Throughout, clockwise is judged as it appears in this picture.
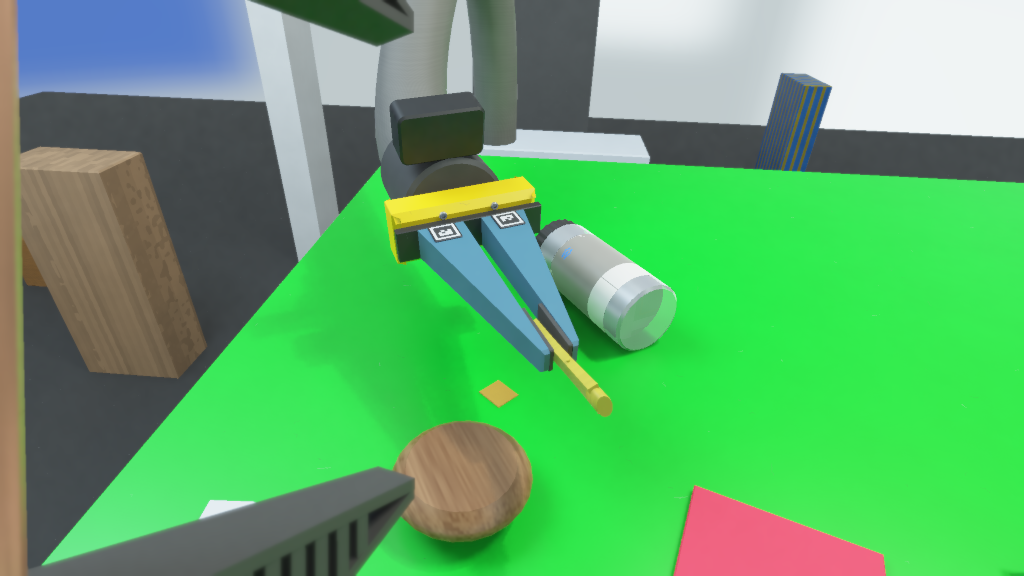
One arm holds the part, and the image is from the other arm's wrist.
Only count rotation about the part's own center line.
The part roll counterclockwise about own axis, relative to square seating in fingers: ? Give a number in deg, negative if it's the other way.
19
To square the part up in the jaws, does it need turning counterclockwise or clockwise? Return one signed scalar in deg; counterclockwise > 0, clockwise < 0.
-19
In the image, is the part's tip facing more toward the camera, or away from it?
Toward
